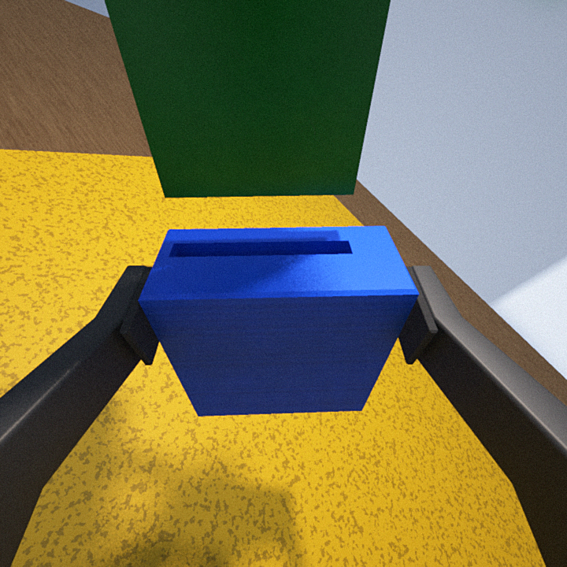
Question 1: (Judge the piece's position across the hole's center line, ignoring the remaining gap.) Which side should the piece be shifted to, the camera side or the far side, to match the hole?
The camera side, 7.2 mm.
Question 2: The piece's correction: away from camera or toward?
Toward the camera.
